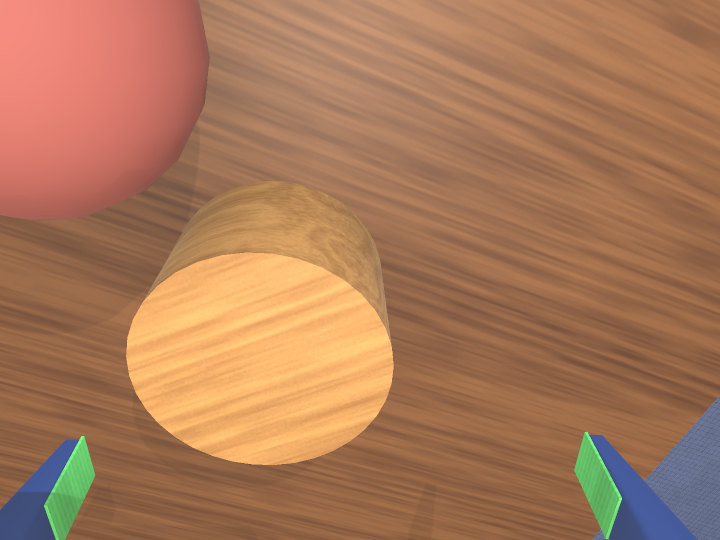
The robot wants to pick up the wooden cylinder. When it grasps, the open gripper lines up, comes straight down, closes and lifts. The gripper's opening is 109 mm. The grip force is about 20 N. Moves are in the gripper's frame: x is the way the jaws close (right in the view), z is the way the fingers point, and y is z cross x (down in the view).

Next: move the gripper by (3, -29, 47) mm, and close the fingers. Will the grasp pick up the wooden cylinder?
No.

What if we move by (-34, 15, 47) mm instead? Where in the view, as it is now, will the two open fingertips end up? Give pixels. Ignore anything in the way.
(42, 374) and (403, 372)

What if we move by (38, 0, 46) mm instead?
(280, 334) and (645, 333)

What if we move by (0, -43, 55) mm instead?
(135, 185) and (537, 188)
